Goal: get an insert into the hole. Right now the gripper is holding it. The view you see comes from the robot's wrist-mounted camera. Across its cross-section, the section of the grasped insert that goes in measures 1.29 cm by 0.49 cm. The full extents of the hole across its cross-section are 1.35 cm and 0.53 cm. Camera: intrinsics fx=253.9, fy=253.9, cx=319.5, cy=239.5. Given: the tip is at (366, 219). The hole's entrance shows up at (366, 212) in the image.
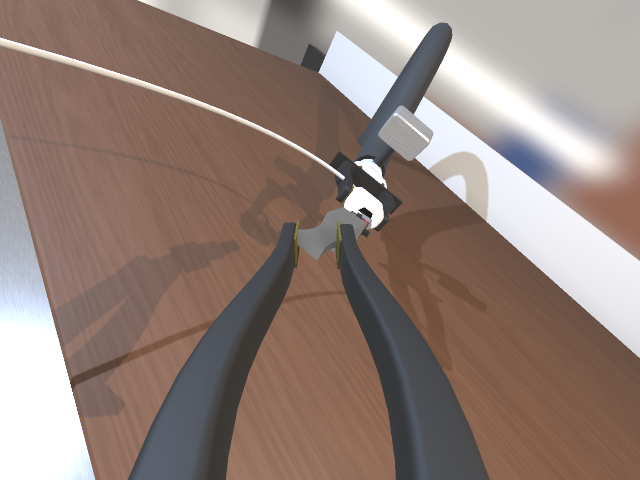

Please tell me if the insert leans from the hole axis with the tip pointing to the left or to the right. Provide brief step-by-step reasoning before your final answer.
Tip at (366, 219)
50 mm back along its center line: (337, 231)
If it were straight, that would be at (363, 251)
The difference has a component of 27.8 px to the left
At about 1.91 px/mm, that's 27.8 / 1.91 = 14.6 mm
Its tail end leans asin(14.6 / 50) = 17° that way, so its tip points to the right
Final answer: Right
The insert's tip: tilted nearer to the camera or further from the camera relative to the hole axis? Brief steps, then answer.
Tip at (366, 219)
50 mm back along its center line: (337, 231)
If it were straight, that would be at (363, 251)
The difference has a component of 14.8 px nearer to the camera
At about 1.72 px/mm, that's 14.8 / 1.72 = 8.6 mm
Its tail end leans asin(8.6 / 50) = 10° that way, so its tip points further from the camera
Final answer: Further
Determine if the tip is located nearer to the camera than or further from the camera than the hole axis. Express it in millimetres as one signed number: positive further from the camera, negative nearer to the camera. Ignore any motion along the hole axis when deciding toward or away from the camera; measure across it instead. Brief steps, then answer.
Tip at (366, 219), hole at (366, 212)
Gap along the axis ≈ 26.6 mm
Pushed straight in, it lands at (367, 207)
Its miss has a component of 5.1 px nearer to the camera
Scale that way ≈ 1.2 px/mm
Offset = 5.1 / 1.2 = 4.2 mm
Final answer: -4.2
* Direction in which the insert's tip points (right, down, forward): [0.46, -0.21, 0.86]
